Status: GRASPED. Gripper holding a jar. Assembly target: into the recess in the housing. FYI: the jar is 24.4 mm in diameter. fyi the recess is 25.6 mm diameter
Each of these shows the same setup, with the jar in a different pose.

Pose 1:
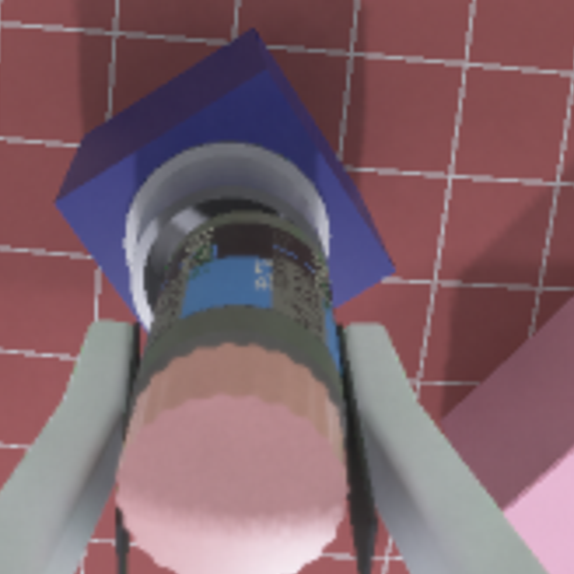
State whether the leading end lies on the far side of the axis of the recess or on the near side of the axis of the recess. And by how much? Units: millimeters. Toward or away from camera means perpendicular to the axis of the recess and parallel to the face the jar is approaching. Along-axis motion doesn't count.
Far side, 1 mm
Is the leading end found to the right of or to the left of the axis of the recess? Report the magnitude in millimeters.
Right, 3 mm
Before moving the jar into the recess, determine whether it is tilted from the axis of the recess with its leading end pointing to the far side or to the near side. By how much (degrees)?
0 deg

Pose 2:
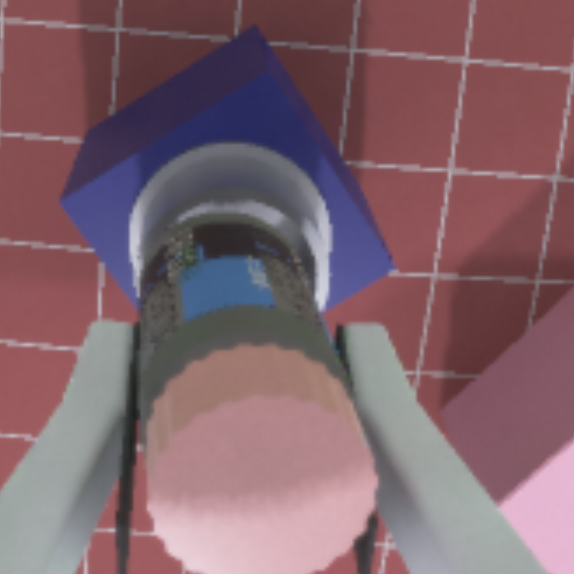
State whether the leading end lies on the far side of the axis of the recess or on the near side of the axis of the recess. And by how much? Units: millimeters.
Near side, 1 mm
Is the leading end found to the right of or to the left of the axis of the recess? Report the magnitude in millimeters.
Left, 2 mm
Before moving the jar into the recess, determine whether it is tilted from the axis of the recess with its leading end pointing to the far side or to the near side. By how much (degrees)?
Far side, 1 deg

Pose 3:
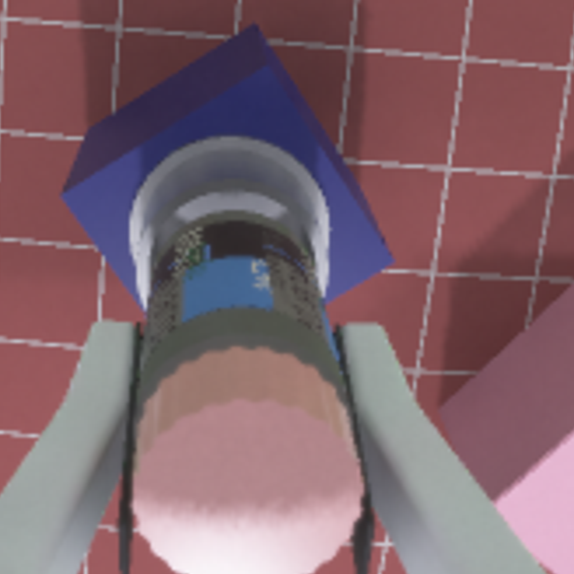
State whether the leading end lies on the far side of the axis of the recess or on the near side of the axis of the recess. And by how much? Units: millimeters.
0 mm
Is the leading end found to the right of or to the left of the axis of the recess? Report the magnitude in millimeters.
0 mm
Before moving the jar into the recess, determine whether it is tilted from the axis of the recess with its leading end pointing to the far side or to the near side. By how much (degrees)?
0 deg

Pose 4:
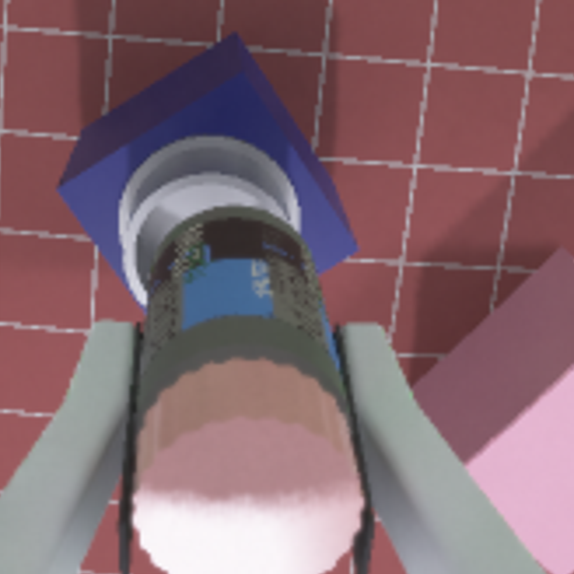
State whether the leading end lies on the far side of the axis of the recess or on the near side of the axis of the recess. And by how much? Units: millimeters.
Near side, 6 mm
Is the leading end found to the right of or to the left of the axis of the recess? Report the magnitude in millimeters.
Right, 3 mm
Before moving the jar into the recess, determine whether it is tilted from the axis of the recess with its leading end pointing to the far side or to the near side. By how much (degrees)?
Near side, 3 deg

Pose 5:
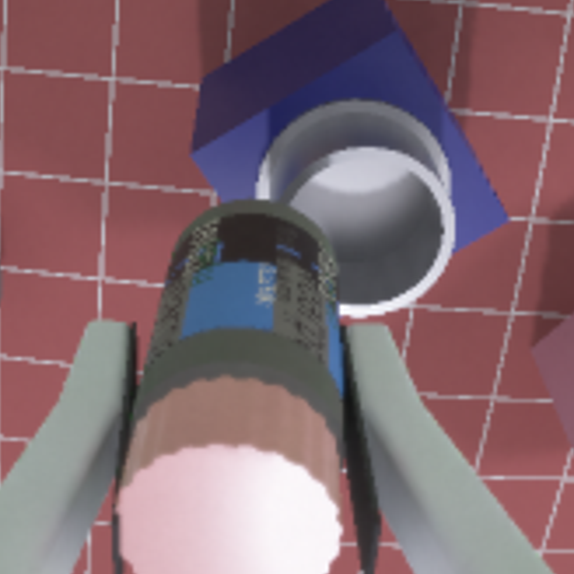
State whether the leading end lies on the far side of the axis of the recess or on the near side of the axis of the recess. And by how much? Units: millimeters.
Near side, 3 mm
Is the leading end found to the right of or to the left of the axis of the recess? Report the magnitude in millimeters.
Left, 17 mm
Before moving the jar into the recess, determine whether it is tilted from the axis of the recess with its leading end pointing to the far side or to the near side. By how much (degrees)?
Near side, 1 deg

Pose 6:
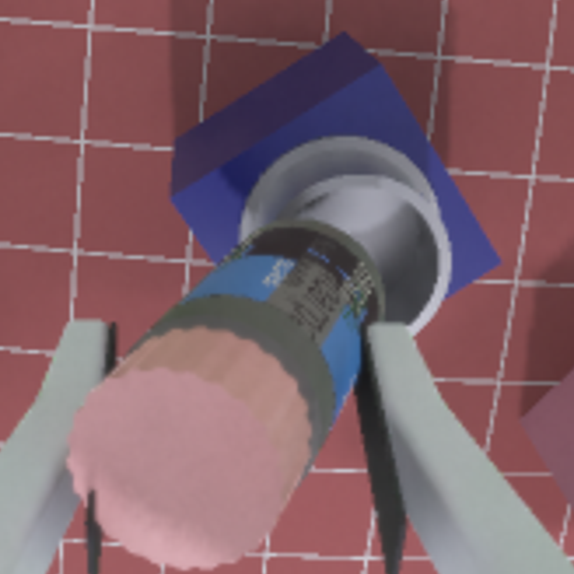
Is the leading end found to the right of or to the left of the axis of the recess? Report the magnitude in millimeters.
Left, 8 mm
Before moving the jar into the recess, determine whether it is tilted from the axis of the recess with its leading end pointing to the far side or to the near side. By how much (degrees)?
Far side, 7 deg

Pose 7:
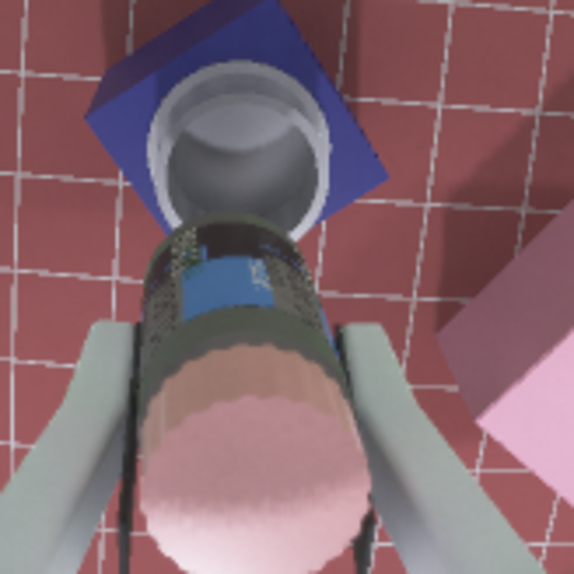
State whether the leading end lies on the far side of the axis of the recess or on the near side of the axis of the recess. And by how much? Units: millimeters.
Far side, 8 mm
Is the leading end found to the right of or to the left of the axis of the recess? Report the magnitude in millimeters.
Left, 4 mm
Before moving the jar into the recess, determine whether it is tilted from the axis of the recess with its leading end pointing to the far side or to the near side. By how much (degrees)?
0 deg

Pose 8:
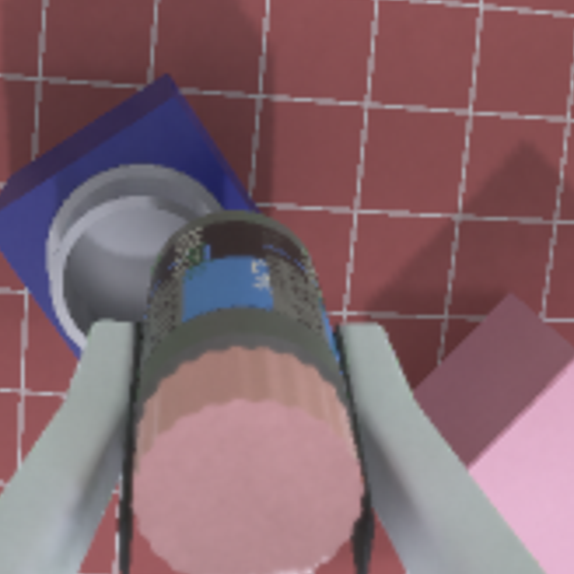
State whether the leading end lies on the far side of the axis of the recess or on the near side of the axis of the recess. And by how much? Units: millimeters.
Near side, 2 mm
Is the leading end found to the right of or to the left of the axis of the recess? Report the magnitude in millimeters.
Right, 14 mm
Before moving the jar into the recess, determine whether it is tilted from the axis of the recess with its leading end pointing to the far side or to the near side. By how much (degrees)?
Near side, 5 deg
